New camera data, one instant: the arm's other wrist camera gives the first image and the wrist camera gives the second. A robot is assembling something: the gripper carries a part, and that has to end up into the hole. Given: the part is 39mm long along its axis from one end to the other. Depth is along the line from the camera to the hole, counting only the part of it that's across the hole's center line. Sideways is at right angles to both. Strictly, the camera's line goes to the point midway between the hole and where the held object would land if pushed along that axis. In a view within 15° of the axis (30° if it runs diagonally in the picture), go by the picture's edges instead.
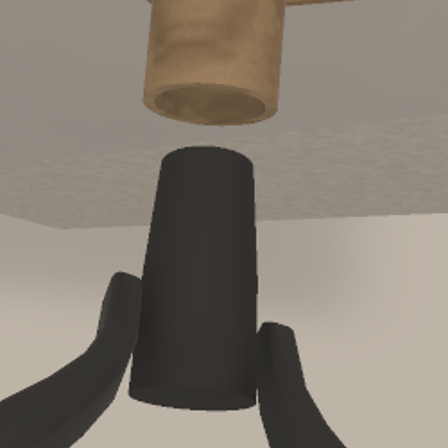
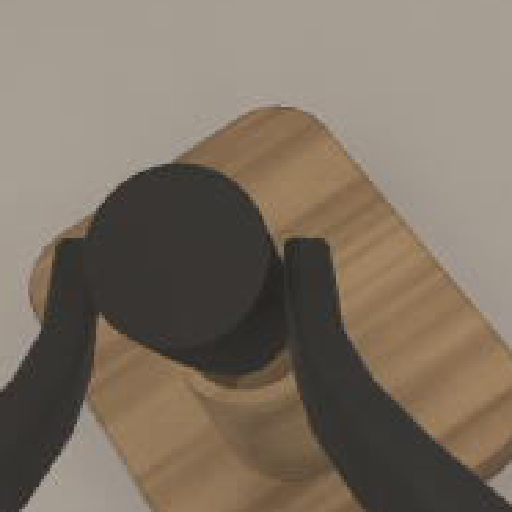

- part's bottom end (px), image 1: (207, 166)
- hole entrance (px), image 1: (209, 105)
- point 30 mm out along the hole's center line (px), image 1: (194, 278)
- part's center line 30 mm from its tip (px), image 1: (195, 342)
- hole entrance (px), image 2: (247, 323)
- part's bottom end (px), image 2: (233, 317)
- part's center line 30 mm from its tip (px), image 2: (190, 271)
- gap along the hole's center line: 11.6 mm
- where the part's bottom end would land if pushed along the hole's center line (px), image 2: (249, 347)
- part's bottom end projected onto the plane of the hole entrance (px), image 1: (212, 99)
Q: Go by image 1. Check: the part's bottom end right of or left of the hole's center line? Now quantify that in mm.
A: right, 0.5 mm
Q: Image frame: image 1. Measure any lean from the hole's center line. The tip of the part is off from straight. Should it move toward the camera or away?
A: toward
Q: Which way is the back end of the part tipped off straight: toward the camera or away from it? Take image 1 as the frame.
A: The back end is tipped toward the camera.
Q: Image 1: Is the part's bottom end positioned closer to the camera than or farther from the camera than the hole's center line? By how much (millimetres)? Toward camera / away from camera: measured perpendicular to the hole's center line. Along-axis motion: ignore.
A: closer, 3.5 mm
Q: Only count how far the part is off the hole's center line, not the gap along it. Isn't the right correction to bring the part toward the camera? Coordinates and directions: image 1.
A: No
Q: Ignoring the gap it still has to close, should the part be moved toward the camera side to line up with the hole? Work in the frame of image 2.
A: No
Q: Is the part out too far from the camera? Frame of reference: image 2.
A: No
